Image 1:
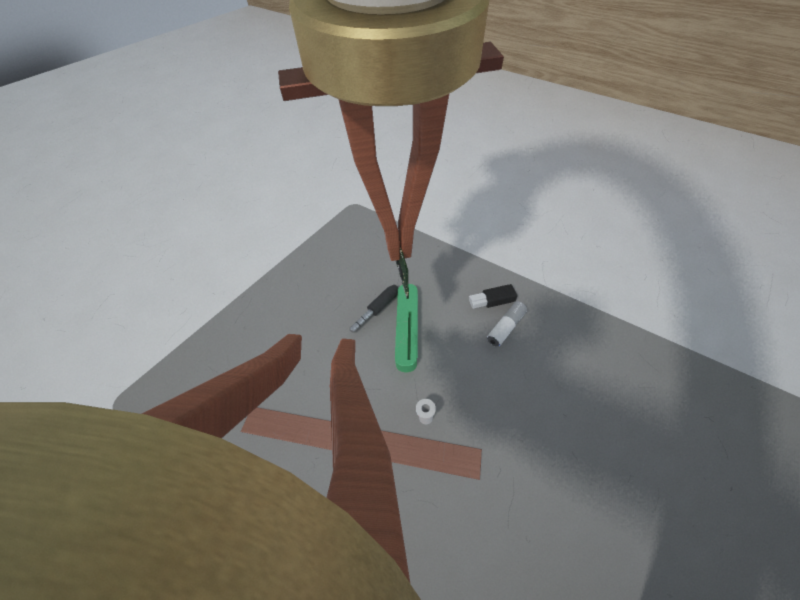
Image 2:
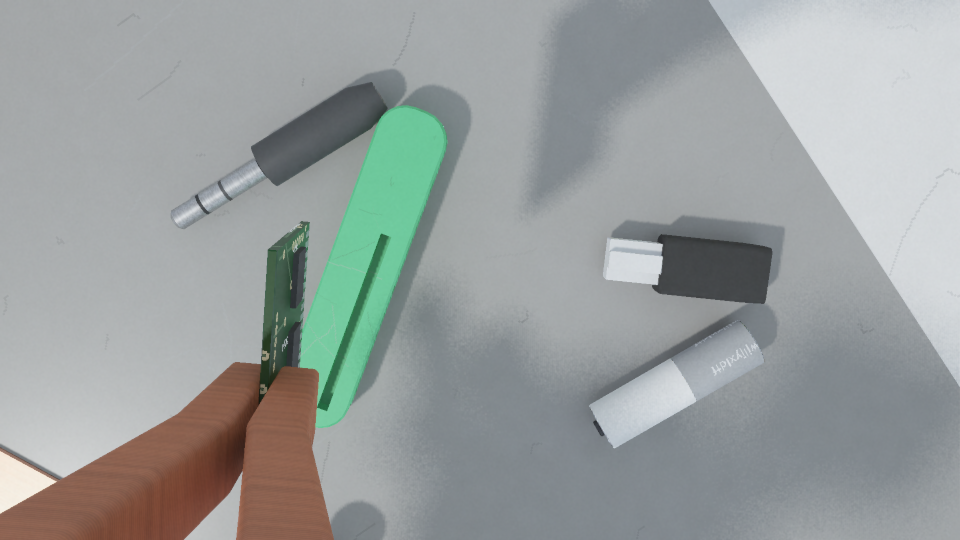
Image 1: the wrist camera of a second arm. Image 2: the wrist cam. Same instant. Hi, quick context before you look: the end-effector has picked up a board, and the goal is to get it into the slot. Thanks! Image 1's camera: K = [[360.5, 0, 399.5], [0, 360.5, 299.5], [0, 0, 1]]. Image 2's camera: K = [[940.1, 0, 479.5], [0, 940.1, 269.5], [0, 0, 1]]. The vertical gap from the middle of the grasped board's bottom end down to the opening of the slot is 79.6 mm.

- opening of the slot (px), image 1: [409, 334]
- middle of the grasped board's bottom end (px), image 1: [399, 272]
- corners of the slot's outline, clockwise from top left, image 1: [408, 311], [411, 311], [410, 359], [407, 359]
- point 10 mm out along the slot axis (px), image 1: [408, 328]
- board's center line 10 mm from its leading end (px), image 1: [399, 264]
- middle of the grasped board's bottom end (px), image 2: [296, 351]
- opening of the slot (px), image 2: [353, 323]
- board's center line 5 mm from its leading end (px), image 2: [292, 358]
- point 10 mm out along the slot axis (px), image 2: [349, 329]
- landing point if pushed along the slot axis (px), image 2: [349, 295]
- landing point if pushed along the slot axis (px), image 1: [405, 328]
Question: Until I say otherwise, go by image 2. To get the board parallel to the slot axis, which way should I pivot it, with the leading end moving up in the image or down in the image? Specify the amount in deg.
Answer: 4.3 degrees down
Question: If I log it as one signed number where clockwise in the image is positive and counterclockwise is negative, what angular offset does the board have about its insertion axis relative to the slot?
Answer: -15.1°
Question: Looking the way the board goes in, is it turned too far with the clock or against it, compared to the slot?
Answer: Against it
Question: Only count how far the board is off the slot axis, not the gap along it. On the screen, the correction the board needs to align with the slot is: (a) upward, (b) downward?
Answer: (b) downward
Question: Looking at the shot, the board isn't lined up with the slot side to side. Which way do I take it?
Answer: Right
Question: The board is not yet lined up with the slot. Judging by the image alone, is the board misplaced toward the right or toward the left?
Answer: Toward the left
